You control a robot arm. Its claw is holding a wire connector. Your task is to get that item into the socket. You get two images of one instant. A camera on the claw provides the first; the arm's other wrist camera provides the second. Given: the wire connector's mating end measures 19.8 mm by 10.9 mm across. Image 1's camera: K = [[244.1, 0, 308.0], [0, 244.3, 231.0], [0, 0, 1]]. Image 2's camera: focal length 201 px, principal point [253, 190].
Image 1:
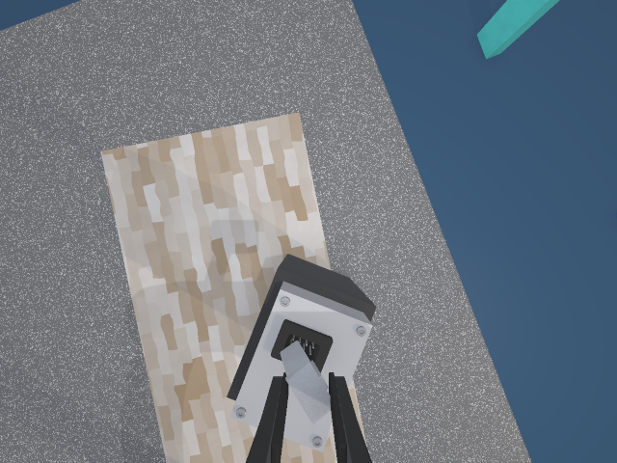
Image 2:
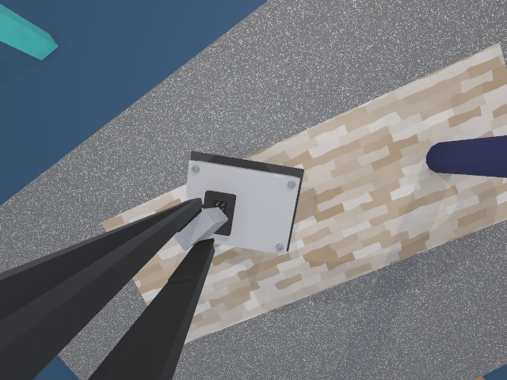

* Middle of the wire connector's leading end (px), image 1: [298, 362]
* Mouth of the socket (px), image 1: [301, 348]
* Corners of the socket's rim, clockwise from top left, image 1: [289, 333], [321, 345], [314, 363], [282, 351]
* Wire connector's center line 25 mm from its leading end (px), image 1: [309, 387]
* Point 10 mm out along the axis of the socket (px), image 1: [301, 357]
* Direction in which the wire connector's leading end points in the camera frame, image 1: [-0.23, 0.09, 0.97]
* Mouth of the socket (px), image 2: [217, 213]
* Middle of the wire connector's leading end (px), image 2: [212, 222]
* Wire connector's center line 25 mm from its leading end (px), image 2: [196, 227]
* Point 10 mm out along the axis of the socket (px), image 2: [214, 217]
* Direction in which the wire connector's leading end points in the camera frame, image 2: [0.15, 0.05, 0.99]
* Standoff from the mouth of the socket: 15.8 mm
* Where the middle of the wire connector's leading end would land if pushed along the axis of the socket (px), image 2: [217, 216]
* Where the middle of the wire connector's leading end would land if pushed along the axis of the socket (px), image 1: [298, 347]
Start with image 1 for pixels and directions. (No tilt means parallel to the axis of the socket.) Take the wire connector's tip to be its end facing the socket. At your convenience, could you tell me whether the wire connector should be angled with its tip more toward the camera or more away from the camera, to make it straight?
Toward
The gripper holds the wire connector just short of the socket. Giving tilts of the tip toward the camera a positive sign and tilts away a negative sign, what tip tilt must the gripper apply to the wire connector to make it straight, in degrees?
+5.8°
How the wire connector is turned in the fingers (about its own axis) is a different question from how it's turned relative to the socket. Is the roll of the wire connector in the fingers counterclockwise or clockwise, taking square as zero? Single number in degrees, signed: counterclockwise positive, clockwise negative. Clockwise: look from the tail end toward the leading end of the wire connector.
31.1
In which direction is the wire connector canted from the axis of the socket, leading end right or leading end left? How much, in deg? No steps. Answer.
Left, 12.0°
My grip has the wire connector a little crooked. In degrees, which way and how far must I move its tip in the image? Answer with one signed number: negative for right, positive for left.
-12.0°
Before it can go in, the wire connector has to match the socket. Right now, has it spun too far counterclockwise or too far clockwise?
clockwise
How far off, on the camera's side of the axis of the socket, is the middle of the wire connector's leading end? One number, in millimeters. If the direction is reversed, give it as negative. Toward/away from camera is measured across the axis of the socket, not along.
0.6
